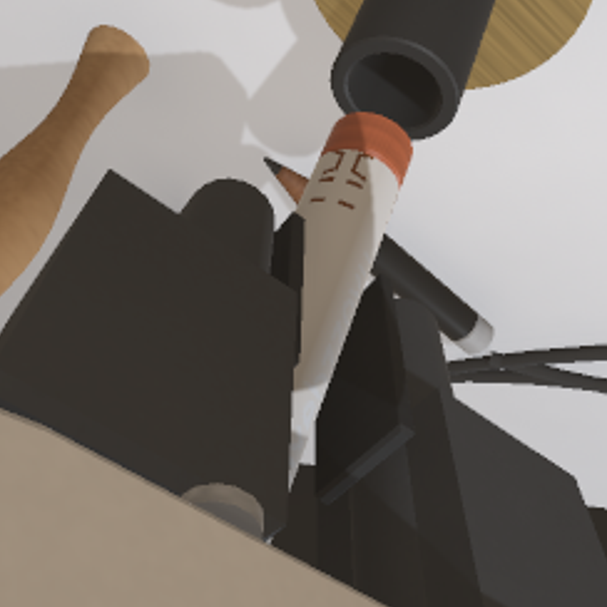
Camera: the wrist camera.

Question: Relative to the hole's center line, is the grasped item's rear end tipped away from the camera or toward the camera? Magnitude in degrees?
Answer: 0°

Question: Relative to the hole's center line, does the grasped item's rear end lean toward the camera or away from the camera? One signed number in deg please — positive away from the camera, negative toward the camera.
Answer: 0

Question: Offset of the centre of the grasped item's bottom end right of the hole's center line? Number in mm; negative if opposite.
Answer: 0

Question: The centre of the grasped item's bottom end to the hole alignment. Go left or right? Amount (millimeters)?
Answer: 0 mm

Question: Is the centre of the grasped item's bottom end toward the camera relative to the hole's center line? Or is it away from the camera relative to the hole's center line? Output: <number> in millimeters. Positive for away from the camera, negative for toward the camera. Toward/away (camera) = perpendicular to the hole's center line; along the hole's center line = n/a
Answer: 0

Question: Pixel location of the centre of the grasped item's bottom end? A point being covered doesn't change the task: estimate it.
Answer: [373, 140]

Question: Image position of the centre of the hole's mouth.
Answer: [392, 94]

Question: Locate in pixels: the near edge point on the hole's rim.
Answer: [406, 58]

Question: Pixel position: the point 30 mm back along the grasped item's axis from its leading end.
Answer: [308, 298]

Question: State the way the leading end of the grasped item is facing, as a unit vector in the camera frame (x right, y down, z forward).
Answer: [0.35, -0.81, 0.46]

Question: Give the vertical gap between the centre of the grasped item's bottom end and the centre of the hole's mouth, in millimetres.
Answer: 10 mm

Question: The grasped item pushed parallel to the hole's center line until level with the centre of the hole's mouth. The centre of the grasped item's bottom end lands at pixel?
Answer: [392, 94]
